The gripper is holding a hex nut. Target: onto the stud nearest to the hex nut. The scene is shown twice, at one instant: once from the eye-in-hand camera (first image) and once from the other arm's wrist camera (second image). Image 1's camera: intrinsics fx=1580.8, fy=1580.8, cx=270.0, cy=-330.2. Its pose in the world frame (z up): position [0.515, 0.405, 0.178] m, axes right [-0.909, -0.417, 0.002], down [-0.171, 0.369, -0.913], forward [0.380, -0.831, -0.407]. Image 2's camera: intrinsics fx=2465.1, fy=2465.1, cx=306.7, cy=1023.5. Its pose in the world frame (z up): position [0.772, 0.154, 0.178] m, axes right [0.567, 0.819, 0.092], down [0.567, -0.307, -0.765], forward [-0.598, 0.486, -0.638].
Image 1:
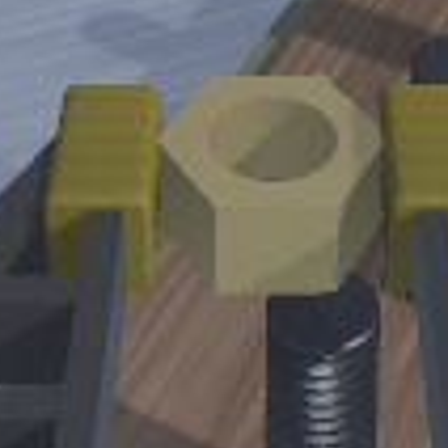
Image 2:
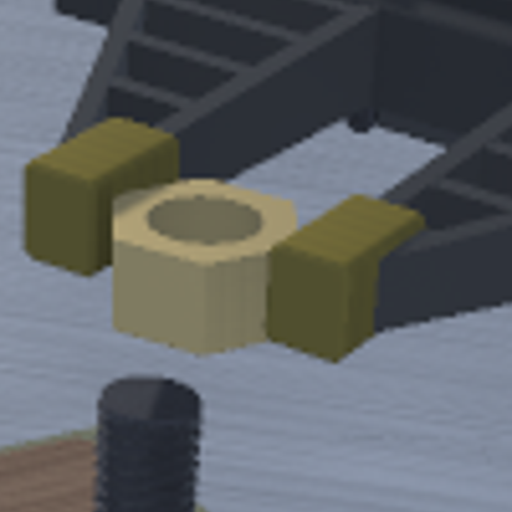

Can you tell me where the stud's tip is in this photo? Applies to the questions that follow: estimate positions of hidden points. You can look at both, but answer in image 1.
[323, 304]
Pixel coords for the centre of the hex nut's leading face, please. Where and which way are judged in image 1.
[269, 222]
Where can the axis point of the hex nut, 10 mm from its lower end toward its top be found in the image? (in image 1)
[272, 139]
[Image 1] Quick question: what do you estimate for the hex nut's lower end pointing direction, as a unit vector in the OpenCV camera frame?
[-0.02, 0.93, 0.38]
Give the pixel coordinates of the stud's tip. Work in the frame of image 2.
[150, 397]
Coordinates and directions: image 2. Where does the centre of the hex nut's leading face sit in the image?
[202, 311]
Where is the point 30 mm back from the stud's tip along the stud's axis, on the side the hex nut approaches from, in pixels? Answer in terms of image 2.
[165, 128]
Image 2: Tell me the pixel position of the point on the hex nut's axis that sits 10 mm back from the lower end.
[204, 221]
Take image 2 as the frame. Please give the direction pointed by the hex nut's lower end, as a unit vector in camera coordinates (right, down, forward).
[-0.06, 0.76, 0.65]
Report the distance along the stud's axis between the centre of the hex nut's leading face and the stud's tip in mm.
11 mm
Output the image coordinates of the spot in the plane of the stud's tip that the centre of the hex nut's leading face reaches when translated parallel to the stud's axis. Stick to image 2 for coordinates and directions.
[195, 409]
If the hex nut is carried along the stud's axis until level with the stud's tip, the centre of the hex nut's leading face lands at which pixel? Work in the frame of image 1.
[269, 310]
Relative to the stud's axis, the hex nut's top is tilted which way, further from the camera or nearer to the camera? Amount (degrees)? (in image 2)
1 deg nearer
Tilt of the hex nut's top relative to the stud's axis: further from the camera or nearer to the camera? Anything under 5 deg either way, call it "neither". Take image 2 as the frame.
neither
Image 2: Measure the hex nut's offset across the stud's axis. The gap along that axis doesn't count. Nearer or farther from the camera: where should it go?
farther
